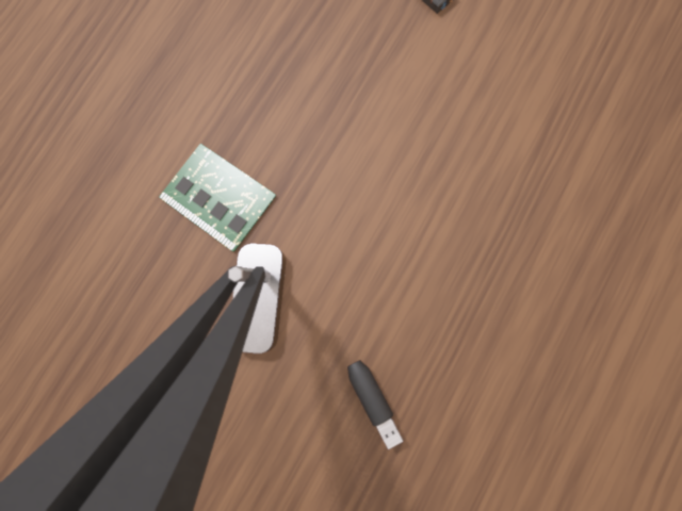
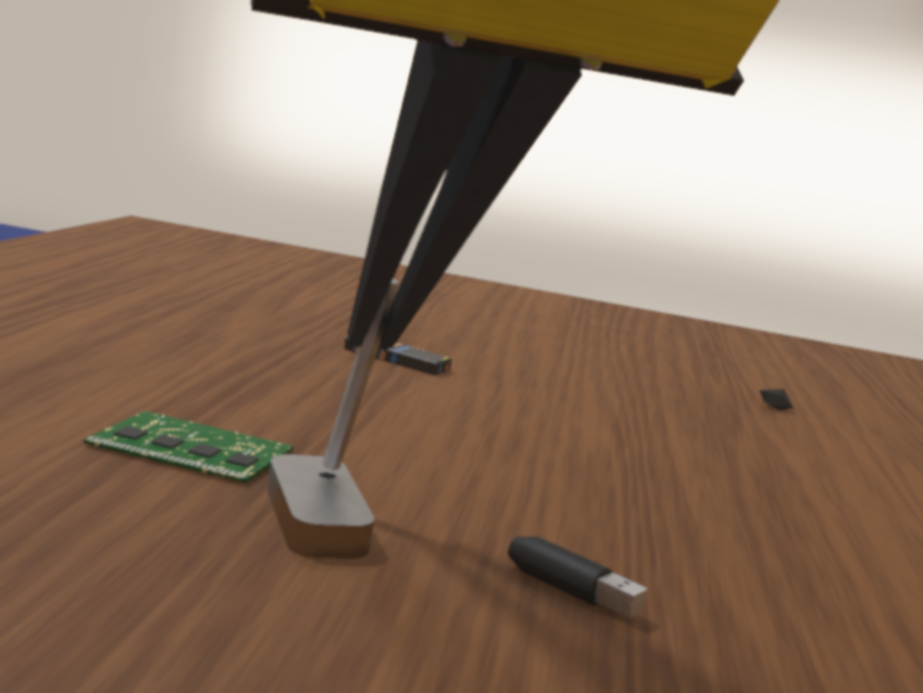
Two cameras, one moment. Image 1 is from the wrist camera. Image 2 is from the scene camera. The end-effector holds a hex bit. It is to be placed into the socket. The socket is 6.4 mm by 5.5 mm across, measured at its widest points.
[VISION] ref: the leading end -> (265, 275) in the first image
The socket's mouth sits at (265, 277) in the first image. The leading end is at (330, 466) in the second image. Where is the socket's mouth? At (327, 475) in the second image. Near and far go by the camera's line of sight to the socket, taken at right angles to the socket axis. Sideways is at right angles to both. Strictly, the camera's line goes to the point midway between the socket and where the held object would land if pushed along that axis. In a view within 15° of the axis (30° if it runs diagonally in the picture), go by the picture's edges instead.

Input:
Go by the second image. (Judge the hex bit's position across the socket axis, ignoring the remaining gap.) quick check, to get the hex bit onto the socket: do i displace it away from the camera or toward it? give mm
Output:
toward the camera, 1.2 mm
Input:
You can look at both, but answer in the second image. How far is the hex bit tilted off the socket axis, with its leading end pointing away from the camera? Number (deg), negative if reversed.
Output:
4
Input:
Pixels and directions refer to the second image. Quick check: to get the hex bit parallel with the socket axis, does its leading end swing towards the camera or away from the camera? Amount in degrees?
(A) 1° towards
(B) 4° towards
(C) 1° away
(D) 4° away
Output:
B
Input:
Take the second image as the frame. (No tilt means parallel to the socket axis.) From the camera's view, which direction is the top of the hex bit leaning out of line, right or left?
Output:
Right
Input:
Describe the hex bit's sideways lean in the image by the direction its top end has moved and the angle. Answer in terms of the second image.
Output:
Right, 9°
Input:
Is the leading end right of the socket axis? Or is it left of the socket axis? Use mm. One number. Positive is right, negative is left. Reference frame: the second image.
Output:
0.6
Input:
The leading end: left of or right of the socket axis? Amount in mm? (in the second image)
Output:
right, 0.6 mm
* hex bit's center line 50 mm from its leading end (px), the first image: (244, 274)
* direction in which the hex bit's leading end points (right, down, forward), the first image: [-0.02, 0.07, 1.00]
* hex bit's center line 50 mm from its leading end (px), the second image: (376, 323)
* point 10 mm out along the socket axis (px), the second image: (331, 445)
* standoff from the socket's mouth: 2.6 mm
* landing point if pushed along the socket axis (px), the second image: (329, 474)
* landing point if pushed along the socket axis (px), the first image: (267, 275)
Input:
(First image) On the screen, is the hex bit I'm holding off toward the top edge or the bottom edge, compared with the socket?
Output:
top
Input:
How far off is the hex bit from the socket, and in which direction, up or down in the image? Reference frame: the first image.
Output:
1.3 mm up
